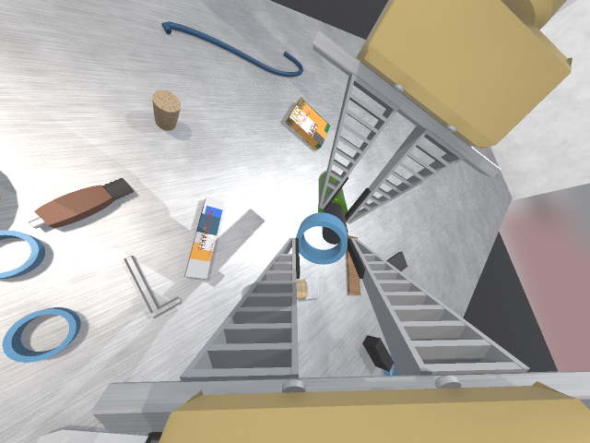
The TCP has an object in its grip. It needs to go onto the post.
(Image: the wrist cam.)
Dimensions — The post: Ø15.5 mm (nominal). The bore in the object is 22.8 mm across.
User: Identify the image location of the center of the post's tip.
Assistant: [335, 234]
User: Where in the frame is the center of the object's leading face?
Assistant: [322, 234]
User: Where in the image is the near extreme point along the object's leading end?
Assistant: [320, 212]
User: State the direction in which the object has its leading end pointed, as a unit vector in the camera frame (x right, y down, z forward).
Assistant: [0.18, -0.46, 0.87]
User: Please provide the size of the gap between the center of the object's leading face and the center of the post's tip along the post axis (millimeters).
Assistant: 1.8 mm
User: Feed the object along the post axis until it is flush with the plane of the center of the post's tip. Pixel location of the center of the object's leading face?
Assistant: [322, 232]
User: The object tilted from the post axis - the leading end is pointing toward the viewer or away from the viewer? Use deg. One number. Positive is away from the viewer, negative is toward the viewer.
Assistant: 4
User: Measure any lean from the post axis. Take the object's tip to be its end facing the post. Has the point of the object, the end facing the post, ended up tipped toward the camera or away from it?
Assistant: Away from it
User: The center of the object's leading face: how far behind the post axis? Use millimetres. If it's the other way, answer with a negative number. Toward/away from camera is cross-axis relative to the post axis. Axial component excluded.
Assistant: -1.8
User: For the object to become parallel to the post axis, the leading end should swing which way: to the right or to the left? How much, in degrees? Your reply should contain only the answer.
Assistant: Left, 5°
